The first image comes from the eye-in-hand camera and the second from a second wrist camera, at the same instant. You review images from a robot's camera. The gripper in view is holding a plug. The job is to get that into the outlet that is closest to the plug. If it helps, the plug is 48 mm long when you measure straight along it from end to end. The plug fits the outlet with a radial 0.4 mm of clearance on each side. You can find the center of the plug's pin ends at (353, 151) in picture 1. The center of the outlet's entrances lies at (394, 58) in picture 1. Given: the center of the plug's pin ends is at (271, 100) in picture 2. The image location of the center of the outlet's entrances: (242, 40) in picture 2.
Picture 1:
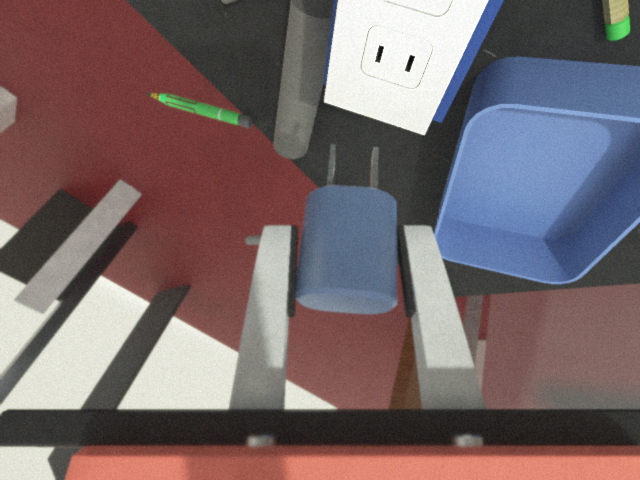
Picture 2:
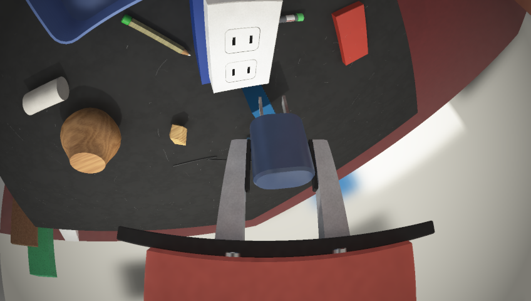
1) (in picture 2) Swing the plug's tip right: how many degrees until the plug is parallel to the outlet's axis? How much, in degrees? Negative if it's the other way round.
-11
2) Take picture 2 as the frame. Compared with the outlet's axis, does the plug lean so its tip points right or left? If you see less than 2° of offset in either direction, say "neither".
Right
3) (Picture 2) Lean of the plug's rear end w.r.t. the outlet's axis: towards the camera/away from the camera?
Towards
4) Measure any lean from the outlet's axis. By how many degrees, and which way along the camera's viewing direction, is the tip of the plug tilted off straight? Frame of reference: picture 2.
11° away from the camera
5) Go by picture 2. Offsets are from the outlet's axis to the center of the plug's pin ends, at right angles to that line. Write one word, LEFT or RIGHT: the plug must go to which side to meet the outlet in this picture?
RIGHT
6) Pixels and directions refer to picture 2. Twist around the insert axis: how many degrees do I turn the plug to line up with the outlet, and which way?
6°, clockwise
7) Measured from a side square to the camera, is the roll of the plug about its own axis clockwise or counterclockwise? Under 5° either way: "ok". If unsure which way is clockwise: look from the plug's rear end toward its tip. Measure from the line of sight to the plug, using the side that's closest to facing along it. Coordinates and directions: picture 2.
Clockwise
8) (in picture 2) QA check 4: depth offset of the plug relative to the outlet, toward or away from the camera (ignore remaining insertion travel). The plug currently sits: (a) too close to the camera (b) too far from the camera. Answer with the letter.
b
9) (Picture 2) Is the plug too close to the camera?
No.
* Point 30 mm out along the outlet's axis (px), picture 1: (375, 103)
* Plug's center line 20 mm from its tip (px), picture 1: (350, 207)
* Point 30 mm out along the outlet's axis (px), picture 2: (255, 63)
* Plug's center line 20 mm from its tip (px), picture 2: (276, 127)
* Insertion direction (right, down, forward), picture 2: [-0.34, -0.83, 0.45]
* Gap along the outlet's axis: 60 mm
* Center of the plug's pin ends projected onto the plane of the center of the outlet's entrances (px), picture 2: (242, 44)
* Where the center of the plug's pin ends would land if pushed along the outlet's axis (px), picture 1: (397, 51)
